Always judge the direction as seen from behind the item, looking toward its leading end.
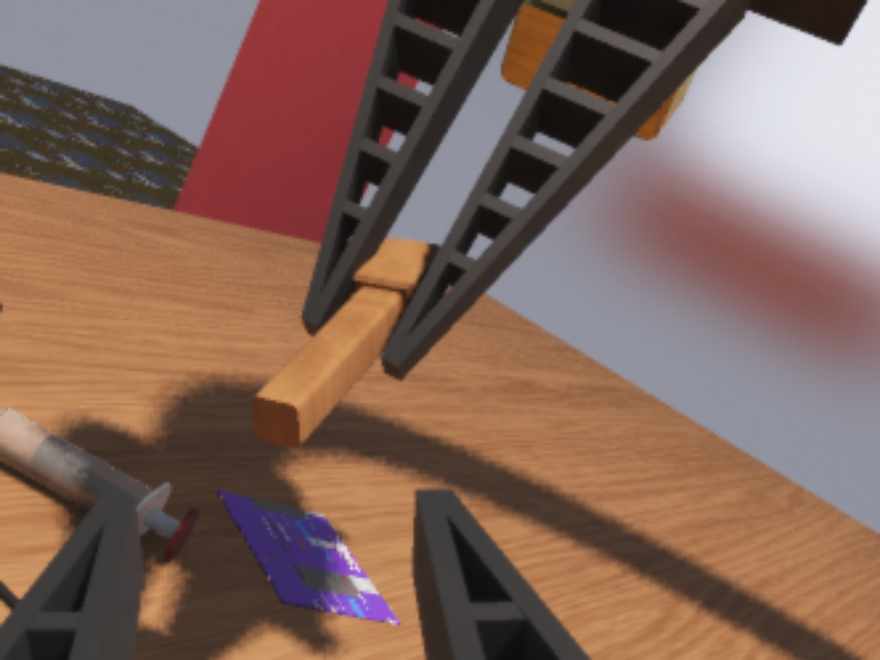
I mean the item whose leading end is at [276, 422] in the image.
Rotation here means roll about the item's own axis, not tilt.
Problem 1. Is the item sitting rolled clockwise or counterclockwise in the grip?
clockwise
